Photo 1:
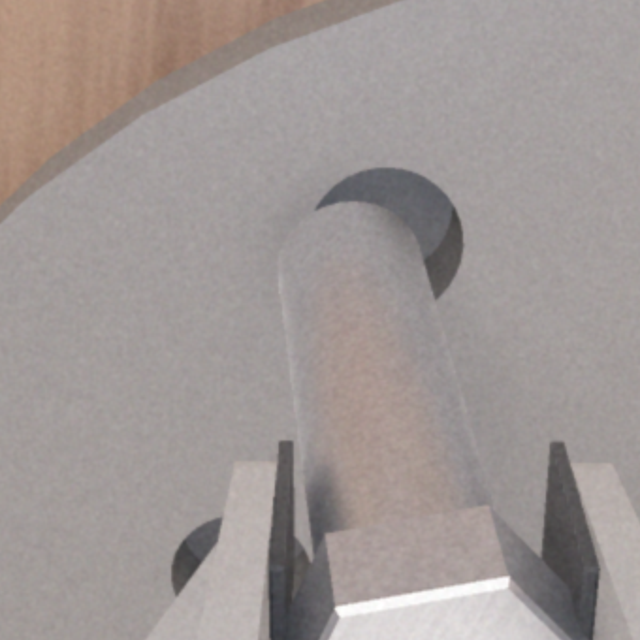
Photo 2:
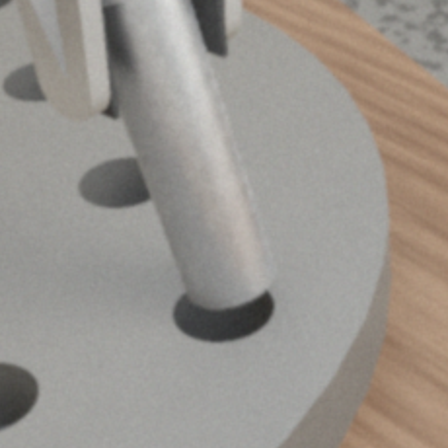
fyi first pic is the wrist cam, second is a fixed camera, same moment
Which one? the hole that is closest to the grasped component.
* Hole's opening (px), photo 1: (384, 245)
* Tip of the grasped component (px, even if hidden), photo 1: (348, 259)
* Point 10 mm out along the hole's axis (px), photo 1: (388, 274)
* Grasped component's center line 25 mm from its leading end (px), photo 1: (372, 376)
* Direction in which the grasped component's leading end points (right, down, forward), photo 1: [-0.10, -0.61, 0.79]
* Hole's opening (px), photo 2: (223, 309)
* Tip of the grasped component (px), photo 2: (234, 289)
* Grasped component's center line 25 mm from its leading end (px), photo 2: (194, 173)
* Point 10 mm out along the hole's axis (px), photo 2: (217, 265)
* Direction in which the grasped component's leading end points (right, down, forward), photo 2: [0.22, 0.77, 0.60]
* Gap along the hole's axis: 1 mm
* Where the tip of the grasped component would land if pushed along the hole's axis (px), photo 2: (234, 294)
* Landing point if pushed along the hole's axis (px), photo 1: (347, 255)
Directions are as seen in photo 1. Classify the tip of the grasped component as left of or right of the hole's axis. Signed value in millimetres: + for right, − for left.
-4
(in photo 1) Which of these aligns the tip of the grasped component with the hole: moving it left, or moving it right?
Right
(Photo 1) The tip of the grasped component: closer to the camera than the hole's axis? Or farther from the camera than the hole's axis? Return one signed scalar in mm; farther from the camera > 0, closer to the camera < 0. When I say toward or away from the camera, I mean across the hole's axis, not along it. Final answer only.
1
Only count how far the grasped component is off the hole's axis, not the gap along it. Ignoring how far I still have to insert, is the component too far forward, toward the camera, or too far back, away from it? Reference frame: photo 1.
It's too far back.
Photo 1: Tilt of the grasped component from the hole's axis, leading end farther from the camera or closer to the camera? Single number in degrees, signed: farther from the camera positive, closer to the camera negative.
-10
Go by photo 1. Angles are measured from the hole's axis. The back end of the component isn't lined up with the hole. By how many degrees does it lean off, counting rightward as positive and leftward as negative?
+3°
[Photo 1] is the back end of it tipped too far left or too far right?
right
